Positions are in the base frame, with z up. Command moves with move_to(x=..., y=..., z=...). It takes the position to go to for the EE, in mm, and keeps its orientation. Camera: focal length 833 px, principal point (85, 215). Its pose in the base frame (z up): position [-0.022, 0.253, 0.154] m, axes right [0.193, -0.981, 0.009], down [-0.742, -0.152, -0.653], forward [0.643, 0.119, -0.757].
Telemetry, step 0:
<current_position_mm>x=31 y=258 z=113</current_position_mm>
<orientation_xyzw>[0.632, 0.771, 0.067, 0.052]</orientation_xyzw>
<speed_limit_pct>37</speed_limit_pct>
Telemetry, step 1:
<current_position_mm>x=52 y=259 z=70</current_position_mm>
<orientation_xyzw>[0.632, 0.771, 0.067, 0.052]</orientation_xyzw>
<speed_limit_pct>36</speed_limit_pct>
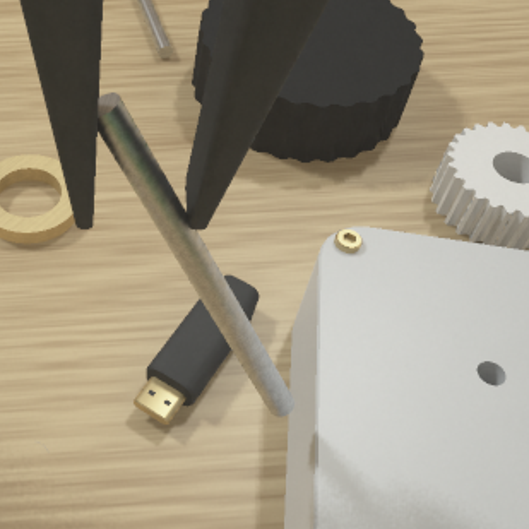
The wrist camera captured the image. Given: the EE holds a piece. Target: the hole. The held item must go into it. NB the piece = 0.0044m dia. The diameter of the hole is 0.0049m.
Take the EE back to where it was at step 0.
move_to(x=31, y=258, z=113)

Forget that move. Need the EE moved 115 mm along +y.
move_to(x=52, y=374, z=70)

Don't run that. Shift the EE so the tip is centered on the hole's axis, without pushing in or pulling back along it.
move_to(x=68, y=222, z=70)
